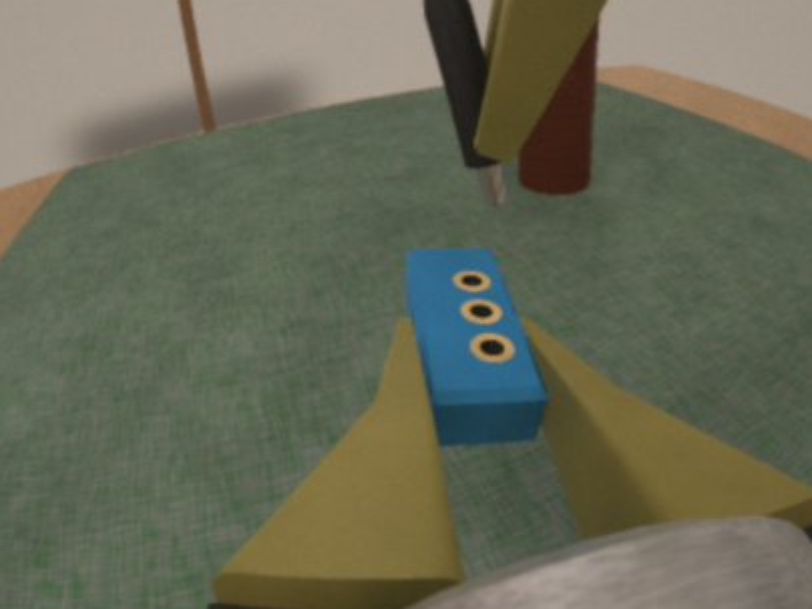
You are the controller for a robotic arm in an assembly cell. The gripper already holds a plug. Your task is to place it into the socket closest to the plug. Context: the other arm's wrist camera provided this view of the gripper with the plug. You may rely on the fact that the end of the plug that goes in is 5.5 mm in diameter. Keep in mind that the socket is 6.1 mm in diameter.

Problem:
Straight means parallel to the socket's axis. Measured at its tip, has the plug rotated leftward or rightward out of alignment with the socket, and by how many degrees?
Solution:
Rightward, 17°
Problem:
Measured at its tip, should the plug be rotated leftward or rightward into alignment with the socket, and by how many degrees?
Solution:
Leftward, 17°
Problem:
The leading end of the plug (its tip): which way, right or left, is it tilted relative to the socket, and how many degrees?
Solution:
Right, 17°
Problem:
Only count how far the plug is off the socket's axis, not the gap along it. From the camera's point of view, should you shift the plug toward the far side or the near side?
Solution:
The near side
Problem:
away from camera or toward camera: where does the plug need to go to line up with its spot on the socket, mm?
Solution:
toward camera, 3 mm
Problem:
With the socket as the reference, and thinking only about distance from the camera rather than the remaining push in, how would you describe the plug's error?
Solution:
Further from the camera than the target
